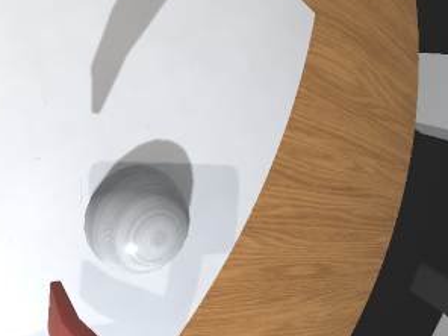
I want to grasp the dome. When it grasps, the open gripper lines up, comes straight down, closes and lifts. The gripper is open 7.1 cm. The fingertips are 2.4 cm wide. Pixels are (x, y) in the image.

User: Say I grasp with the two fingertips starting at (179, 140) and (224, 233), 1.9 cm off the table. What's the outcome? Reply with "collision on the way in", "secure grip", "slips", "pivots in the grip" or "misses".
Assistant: misses
